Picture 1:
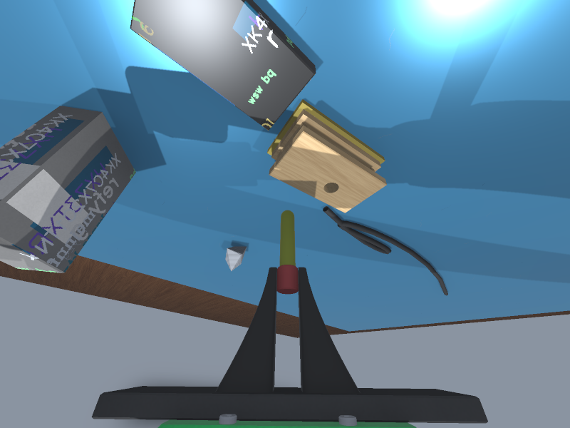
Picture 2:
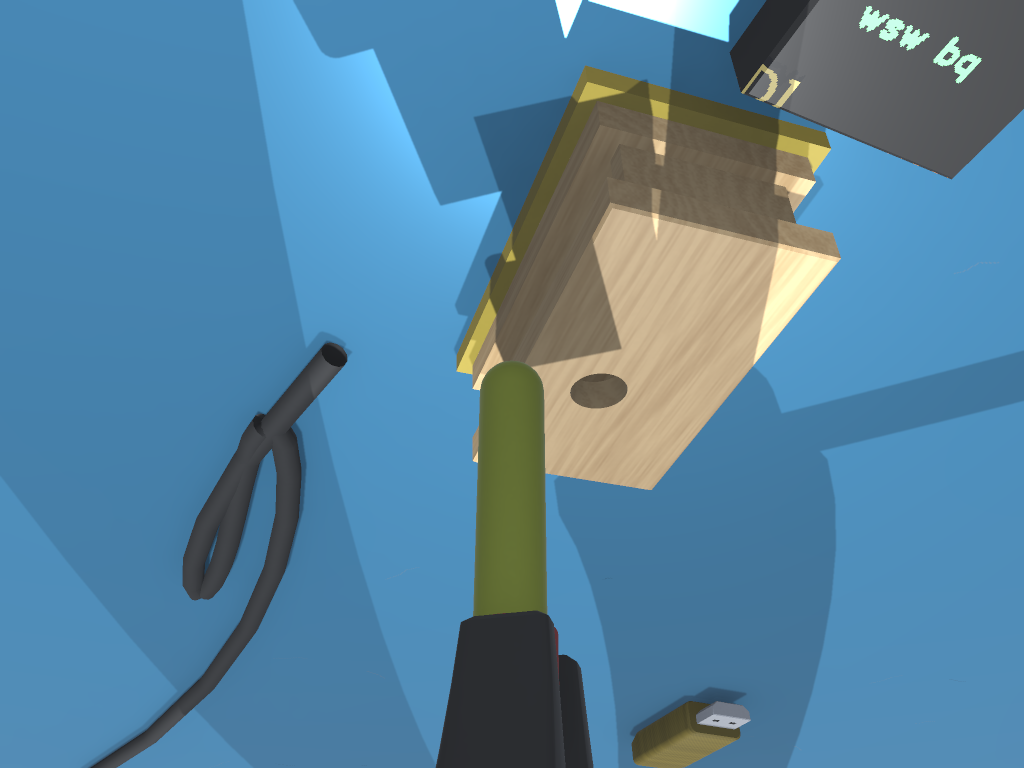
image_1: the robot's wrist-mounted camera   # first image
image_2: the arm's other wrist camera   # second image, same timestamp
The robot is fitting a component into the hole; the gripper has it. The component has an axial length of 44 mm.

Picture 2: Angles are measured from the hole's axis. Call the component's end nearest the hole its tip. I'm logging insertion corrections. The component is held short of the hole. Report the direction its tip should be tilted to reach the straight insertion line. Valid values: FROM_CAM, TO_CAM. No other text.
FROM_CAM
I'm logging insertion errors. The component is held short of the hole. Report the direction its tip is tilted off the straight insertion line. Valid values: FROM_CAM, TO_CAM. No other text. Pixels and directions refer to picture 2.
TO_CAM
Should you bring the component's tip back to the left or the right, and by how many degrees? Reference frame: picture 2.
The left, 2°
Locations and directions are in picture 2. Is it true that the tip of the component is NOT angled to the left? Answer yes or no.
yes
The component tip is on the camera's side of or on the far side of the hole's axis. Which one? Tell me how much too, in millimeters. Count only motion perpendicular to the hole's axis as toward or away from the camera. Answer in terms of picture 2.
22.4 mm to the camera's side
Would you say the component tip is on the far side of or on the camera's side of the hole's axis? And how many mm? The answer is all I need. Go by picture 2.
22.4 mm to the camera's side
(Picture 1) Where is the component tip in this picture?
(287, 211)
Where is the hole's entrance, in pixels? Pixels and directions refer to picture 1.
(331, 187)
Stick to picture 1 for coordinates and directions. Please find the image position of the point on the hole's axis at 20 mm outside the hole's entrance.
(334, 216)
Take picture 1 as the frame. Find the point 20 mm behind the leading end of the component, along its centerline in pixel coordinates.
(287, 243)
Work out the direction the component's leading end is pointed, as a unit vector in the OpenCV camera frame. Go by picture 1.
[0.01, -0.82, 0.57]
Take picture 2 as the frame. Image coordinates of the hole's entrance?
(598, 391)
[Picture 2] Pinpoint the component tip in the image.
(512, 366)
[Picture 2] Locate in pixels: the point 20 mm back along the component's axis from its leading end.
(511, 516)
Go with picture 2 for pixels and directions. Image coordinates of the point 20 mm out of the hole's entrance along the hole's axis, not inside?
(611, 510)
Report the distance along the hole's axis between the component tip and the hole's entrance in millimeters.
12.5 mm
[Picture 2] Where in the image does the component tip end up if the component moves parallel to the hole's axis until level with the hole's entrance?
(509, 291)
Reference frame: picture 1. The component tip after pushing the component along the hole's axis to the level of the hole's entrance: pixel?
(288, 194)
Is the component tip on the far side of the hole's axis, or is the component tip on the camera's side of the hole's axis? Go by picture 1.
Far side
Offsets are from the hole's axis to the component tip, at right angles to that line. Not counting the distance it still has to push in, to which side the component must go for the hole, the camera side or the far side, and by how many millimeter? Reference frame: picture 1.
To the camera side, 4.9 mm.
